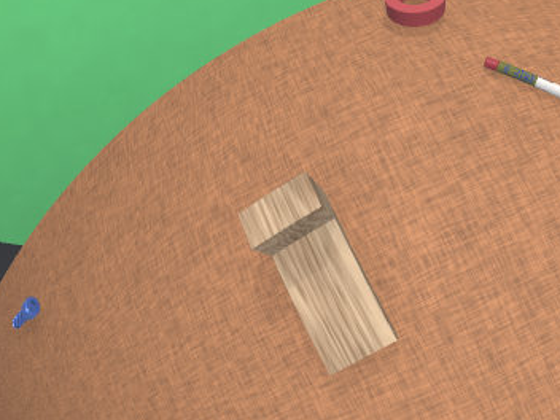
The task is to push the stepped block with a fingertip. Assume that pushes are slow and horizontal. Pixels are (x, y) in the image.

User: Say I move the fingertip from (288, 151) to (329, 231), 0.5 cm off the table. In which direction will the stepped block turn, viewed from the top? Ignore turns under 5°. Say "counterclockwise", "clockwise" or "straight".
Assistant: clockwise
